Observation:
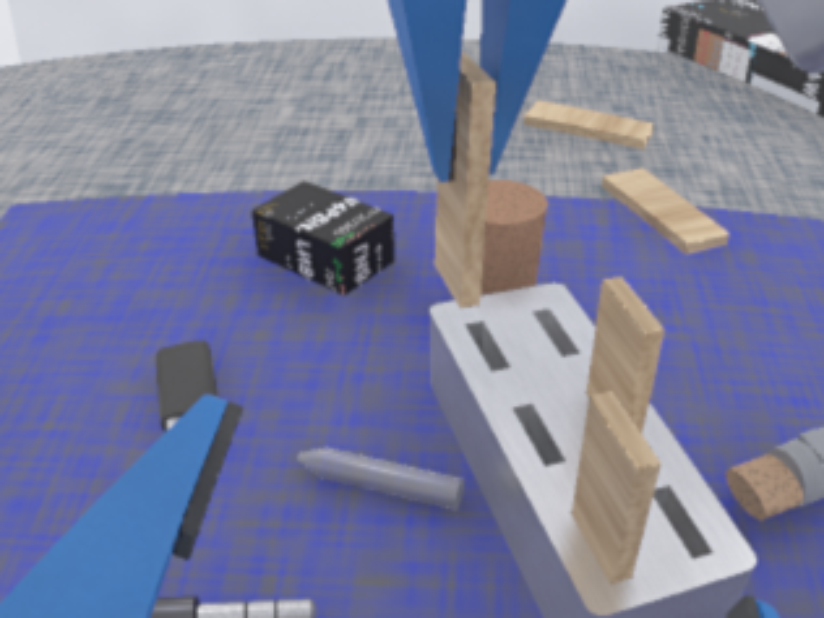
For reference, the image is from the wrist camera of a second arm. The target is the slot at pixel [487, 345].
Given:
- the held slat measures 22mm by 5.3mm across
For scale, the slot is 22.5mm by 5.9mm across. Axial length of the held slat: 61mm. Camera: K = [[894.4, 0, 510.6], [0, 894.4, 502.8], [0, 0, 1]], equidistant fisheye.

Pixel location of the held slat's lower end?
(456, 284)
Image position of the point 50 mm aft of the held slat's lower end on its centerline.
(465, 109)
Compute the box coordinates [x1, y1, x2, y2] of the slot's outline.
[464, 320, 511, 372]
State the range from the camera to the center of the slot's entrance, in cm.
25.3 cm
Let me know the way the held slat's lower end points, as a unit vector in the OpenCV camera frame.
[-0.08, 0.68, 0.73]
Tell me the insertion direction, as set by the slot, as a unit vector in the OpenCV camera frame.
[-0.05, 0.66, 0.75]
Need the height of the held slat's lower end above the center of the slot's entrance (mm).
22.4 mm
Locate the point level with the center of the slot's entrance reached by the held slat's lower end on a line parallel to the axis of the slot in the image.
(455, 350)
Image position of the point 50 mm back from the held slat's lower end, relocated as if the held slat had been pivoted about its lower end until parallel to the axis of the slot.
(460, 110)
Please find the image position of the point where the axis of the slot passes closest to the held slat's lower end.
(490, 279)
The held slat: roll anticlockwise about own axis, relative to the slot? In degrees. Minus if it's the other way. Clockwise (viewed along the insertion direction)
0
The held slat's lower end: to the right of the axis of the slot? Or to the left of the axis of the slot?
Left
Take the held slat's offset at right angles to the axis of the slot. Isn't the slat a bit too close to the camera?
Yes
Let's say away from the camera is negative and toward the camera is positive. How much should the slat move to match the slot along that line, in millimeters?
-2.8 mm
